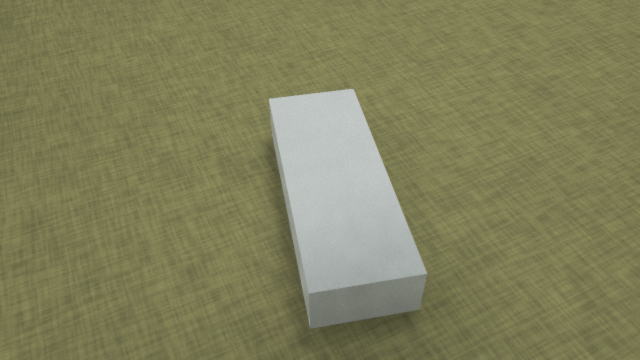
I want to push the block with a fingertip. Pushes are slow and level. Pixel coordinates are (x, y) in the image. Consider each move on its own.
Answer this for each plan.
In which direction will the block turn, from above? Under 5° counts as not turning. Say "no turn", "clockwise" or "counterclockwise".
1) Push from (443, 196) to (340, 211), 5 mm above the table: clockwise
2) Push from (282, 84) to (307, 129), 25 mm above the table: no turn
